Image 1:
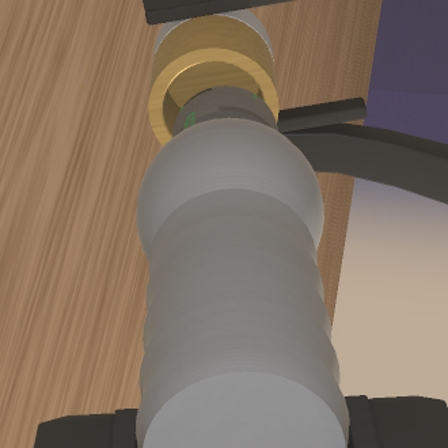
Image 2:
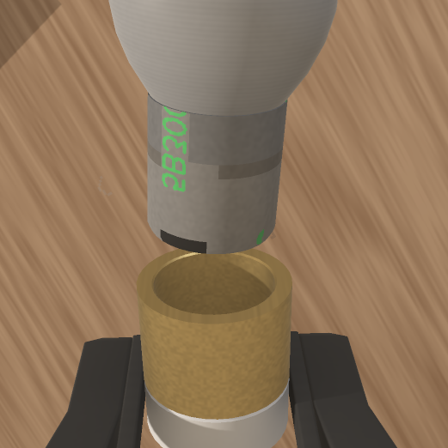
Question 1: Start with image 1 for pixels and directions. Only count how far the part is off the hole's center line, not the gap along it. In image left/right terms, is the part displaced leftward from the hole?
No
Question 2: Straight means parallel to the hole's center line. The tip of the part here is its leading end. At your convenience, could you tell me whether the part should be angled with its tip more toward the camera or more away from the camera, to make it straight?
Toward
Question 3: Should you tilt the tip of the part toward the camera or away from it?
toward
